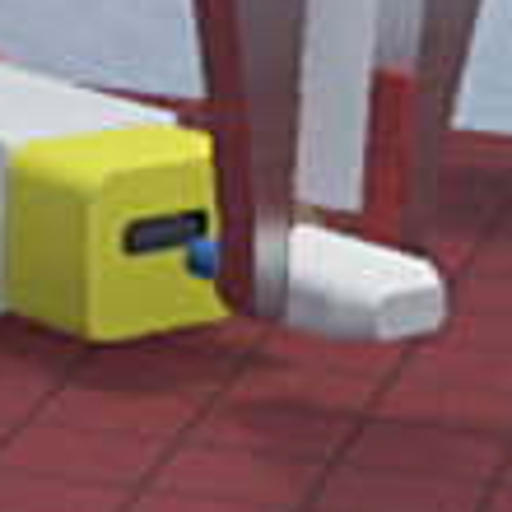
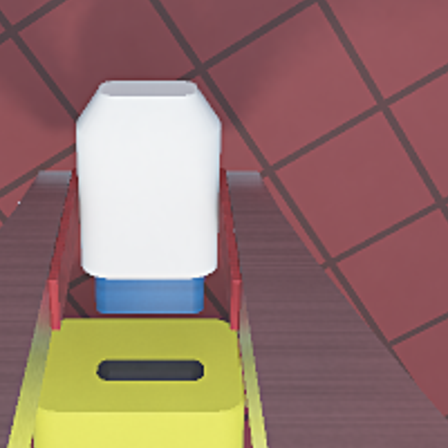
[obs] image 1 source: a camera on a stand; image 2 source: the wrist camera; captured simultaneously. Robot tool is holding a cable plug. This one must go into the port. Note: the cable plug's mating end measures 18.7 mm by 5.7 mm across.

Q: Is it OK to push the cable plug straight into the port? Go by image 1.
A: Yes. It's lined up and straight, so push it straight in.
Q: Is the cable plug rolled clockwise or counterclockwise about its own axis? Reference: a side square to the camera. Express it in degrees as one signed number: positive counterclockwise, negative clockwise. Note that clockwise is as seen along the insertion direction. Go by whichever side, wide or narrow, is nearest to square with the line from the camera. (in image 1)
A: 20
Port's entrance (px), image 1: (166, 232)
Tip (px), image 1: (226, 251)
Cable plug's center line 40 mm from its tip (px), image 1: (410, 311)
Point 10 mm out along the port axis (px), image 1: (209, 246)
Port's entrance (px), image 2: (150, 369)
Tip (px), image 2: (149, 305)
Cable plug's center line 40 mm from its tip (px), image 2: (148, 88)
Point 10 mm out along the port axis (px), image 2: (150, 323)
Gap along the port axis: 13.8 mm
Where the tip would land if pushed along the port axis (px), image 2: (150, 369)
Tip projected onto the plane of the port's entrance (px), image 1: (166, 232)
